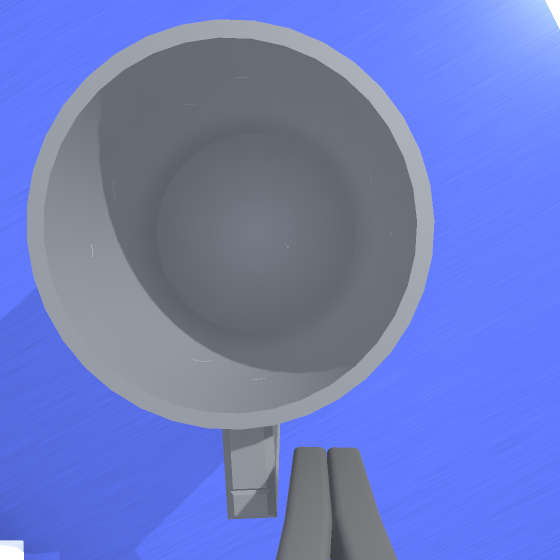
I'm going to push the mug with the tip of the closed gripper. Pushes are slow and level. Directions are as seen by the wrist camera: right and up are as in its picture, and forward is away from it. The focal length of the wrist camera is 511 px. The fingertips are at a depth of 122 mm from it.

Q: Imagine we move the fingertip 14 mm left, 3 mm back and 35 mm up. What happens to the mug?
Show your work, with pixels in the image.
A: The push goes from (325, 473) to (267, 326).
In the image, it goes mostly up.
The center of mass is at (250, 252). Projected to the push's height, it's at (237, 257).
The push's line passes through the center of mass.
Pushing up, through the center of mass, slides it with almost no turn.
Answer: It slides along with almost no turn.

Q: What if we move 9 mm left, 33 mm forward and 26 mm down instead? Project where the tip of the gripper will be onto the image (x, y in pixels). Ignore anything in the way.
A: (285, 519)

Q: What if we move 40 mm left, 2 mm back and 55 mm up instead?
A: (154, 243)

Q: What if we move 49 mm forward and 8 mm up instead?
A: (312, 392)

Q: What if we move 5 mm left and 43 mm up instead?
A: (304, 292)
